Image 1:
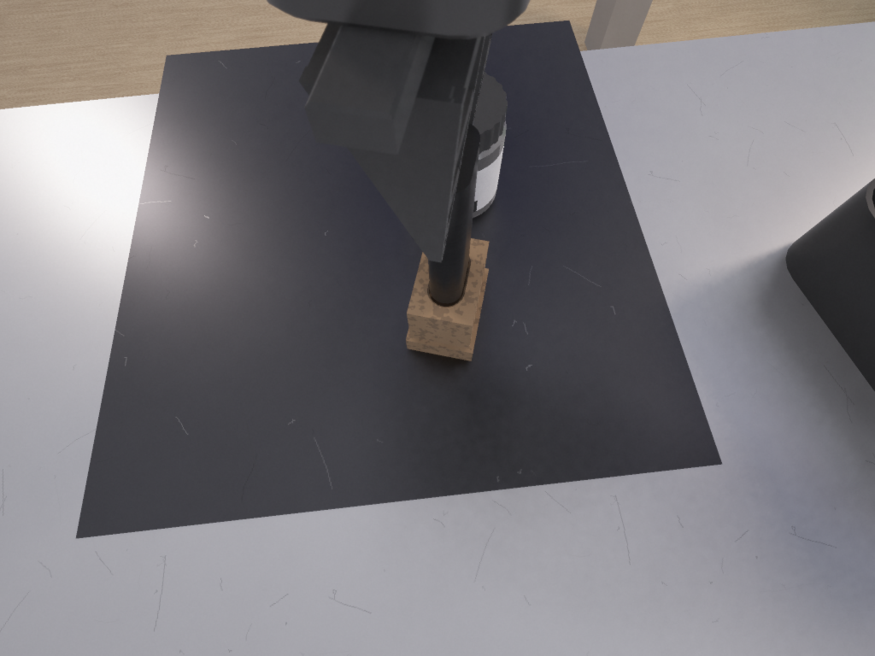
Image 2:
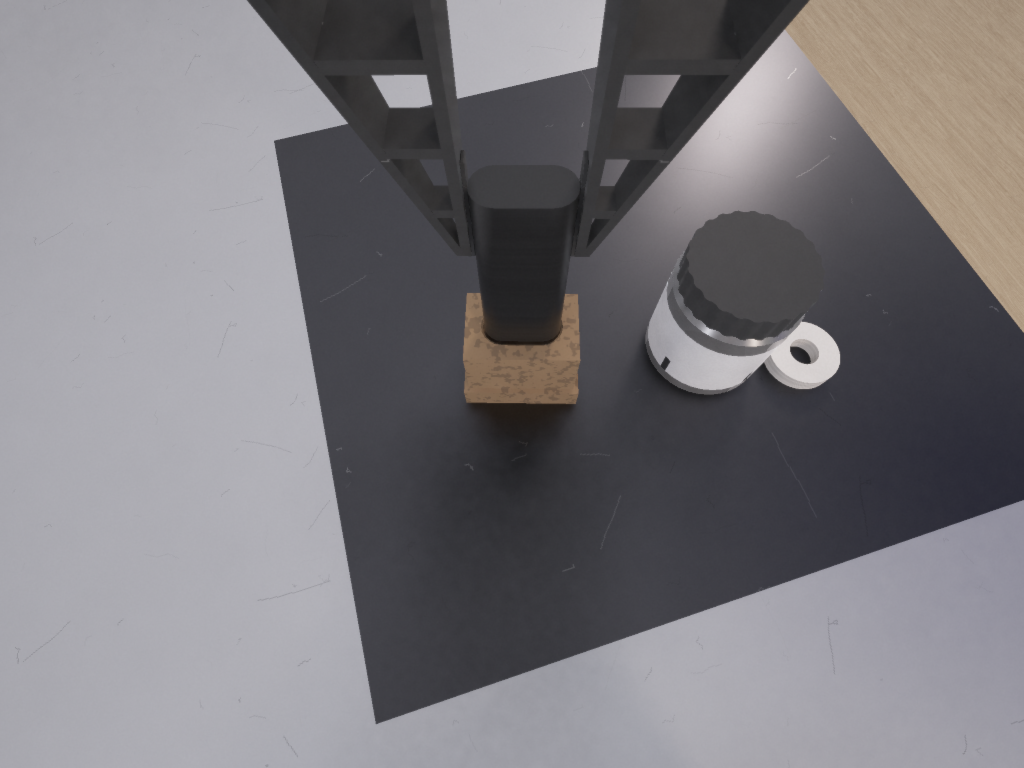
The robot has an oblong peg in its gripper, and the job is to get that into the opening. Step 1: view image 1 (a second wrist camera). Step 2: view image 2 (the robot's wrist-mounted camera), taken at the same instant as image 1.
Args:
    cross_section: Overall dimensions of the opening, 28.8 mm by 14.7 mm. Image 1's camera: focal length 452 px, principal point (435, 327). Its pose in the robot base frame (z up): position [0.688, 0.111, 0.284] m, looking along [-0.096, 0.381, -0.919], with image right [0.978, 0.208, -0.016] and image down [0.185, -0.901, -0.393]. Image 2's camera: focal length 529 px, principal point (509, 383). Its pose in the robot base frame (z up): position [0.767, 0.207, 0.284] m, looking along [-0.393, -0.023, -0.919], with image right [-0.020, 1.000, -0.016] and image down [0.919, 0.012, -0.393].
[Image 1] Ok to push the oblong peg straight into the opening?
Yes. It's lined up and straight, so push it straight in.
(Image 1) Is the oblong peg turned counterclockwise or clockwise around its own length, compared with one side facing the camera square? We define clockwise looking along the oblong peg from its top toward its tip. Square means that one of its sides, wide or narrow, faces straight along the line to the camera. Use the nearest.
Clockwise
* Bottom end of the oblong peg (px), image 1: (449, 274)
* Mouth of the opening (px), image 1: (449, 276)
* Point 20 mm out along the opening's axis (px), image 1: (449, 250)
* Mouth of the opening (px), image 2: (521, 325)
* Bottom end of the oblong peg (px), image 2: (522, 324)
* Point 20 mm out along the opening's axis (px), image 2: (522, 296)
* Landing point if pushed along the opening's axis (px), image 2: (522, 325)
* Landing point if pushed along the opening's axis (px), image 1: (449, 275)
